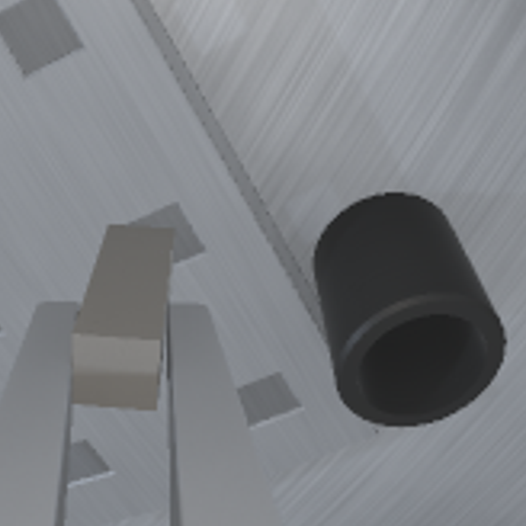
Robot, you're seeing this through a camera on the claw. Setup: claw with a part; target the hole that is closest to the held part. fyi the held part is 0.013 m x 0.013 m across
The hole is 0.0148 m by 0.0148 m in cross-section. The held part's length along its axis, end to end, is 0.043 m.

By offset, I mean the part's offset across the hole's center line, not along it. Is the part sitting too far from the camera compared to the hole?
No
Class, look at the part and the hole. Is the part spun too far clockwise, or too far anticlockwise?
clockwise
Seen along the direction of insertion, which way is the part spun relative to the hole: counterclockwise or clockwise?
It's spun clockwise.
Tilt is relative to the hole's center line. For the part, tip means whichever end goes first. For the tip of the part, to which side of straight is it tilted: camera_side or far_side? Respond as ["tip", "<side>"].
["tip", "far_side"]
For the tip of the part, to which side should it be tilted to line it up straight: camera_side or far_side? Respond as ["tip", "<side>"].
["tip", "camera_side"]
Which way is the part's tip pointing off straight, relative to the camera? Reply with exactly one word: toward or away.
away
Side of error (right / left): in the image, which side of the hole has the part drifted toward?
Left
